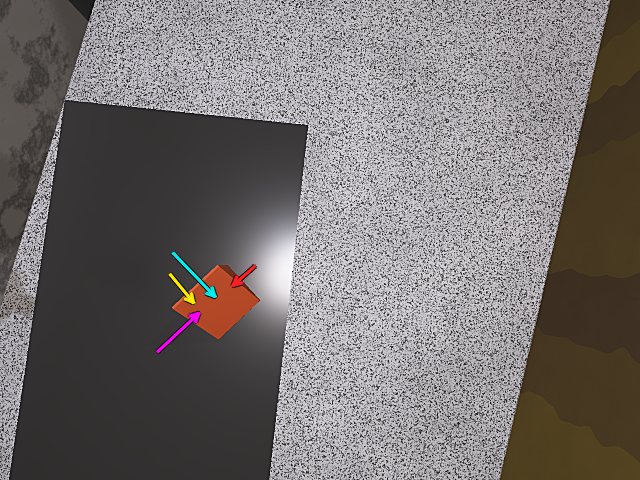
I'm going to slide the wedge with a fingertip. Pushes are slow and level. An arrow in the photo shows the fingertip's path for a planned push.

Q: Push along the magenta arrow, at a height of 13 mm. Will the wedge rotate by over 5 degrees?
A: No.
